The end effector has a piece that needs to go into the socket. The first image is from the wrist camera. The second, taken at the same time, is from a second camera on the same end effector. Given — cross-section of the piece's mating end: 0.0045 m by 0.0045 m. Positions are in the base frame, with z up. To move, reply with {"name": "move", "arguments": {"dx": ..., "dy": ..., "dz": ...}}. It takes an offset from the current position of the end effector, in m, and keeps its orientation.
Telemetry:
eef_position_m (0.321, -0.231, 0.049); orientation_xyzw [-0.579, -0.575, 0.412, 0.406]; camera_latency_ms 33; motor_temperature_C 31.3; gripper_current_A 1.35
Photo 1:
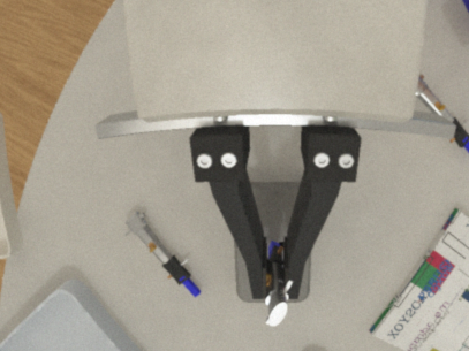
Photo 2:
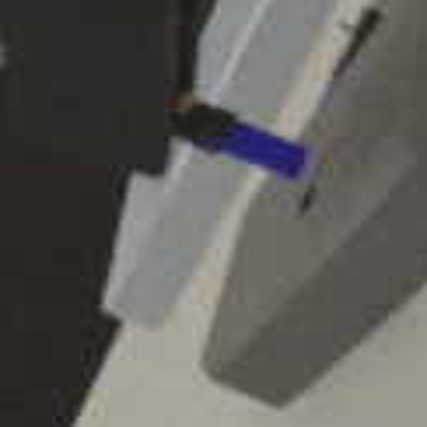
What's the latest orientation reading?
[-0.579, -0.575, 0.412, 0.406]
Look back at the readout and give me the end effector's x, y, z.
(0.321, -0.231, 0.049)
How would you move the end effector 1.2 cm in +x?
{"name": "move", "arguments": {"dx": 0.012, "dy": 0.000, "dz": 0.000}}
